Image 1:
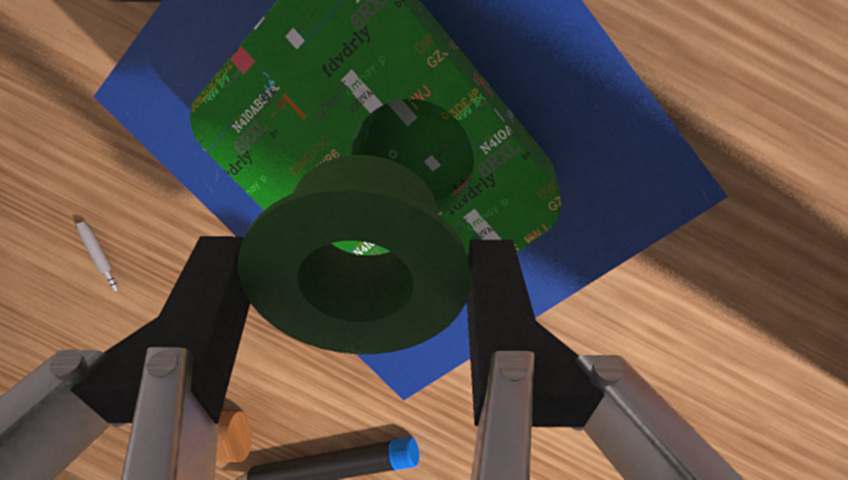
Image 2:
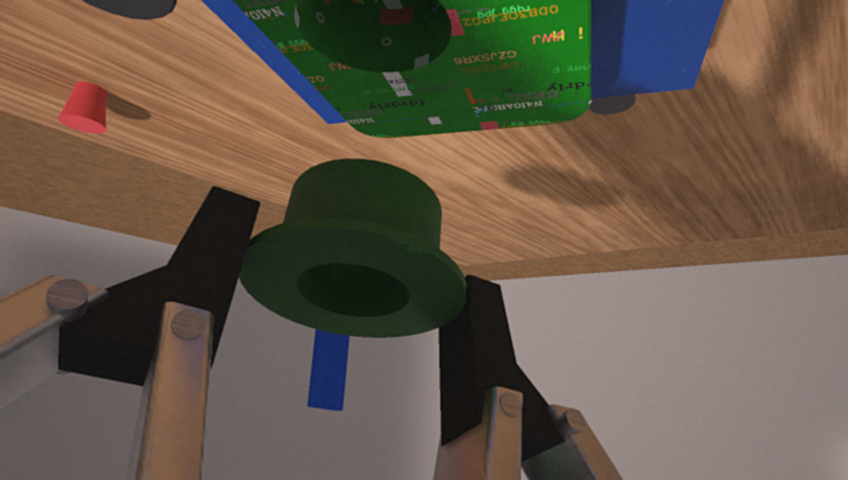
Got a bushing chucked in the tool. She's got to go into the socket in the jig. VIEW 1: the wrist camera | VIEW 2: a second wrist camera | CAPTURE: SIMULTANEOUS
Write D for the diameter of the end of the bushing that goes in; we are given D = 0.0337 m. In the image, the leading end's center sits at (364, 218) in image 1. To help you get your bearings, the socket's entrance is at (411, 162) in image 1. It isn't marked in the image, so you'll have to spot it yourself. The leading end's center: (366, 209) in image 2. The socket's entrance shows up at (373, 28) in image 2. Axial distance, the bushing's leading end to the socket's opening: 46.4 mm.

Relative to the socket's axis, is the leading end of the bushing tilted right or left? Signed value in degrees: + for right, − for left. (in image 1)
-9
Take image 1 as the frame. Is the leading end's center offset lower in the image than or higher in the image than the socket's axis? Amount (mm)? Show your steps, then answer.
Leading end at (364, 218), socket at (411, 162)
Gap along the axis ≈ 46.4 mm
Pushed straight in, it lands at (404, 164)
Its miss has a component of 2.1 px down in the image
Scale that way ≈ 3.16 px/mm
Offset = 2.1 / 3.16 = 0.7 mm
Answer: lower, 0.7 mm
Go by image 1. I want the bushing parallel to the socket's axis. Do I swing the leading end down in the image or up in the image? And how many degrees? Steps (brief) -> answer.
Leading end at (364, 218)
20 mm back along its center line: (356, 281)
If it were straight, that would be at (337, 255)
The difference has a component of 26.8 px down in the image
At about 4.56 px/mm, that's 26.8 / 4.56 = 5.9 mm
Its rear end leans asin(5.9 / 20) = 17° that way, so its leading end points up in the image
Answer: down, 17 degrees
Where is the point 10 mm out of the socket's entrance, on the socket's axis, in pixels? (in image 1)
(405, 171)
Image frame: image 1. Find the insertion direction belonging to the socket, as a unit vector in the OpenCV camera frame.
[0.16, -0.40, 0.90]
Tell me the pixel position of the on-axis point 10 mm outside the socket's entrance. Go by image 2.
(370, 64)
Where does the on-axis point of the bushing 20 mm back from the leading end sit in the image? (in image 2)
(353, 288)
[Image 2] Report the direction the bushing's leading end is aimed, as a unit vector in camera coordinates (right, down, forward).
[0.07, -0.83, 0.55]
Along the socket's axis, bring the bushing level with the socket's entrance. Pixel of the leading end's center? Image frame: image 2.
(382, 30)
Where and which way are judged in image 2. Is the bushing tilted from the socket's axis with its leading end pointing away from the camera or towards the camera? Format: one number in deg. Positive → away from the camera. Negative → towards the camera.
19
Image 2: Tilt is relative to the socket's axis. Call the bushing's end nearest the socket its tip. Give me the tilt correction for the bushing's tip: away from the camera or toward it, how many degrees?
Toward the camera, 19°
